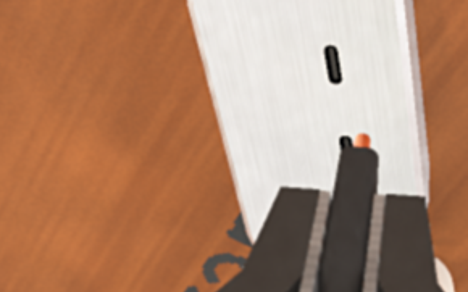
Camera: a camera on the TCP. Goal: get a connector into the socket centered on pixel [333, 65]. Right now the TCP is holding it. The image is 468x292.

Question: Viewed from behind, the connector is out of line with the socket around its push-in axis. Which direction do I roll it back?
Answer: Counterclockwise
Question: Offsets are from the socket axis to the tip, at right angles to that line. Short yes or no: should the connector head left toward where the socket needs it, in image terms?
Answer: Yes
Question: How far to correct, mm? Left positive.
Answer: 7.7 mm
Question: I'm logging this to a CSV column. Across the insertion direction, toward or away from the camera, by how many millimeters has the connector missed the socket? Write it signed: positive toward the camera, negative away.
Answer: 2.4
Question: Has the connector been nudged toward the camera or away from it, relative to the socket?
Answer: Toward it
